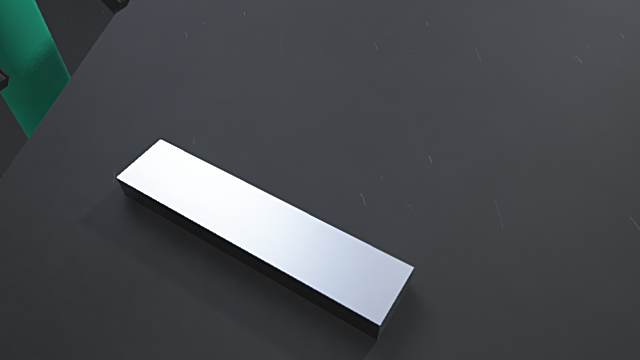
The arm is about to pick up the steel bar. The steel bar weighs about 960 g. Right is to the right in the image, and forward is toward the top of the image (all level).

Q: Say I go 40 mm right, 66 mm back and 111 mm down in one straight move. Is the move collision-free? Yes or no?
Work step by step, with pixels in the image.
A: Path of the gripper's tip: (67, 42) to (176, 280)
Height above the table: 113 mm to 2 mm
After 112 mm, a finger hits the steel bar at (202, 195).
Answer: No
